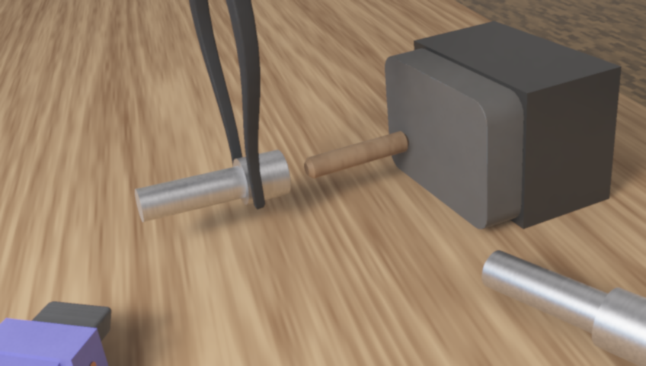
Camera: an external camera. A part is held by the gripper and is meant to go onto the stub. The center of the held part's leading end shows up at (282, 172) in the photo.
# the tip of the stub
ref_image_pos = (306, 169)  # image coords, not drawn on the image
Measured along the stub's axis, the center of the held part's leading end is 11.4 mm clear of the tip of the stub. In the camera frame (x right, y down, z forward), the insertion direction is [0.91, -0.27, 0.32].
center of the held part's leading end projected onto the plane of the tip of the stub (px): (305, 165)
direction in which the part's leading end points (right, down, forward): [0.91, -0.22, 0.35]
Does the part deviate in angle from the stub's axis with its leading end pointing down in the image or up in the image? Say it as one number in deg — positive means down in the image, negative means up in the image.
3
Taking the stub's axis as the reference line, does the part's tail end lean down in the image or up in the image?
up
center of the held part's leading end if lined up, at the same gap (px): (283, 175)
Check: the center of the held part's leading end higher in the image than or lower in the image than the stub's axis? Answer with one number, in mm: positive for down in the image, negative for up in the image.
-2
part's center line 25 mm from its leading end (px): (230, 184)
